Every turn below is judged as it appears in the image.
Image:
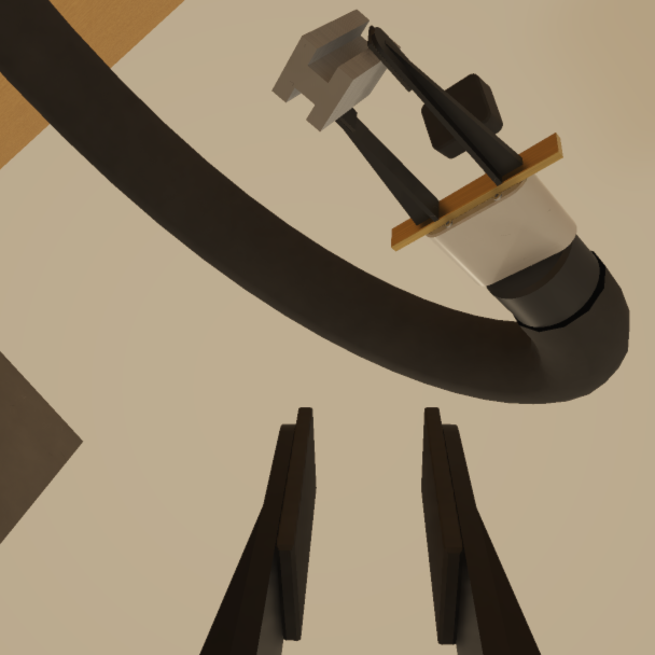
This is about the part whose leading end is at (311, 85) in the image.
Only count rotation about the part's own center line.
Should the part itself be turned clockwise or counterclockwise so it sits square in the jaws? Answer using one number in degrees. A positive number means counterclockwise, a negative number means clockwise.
-18
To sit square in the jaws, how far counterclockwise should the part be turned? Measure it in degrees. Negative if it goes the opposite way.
-18
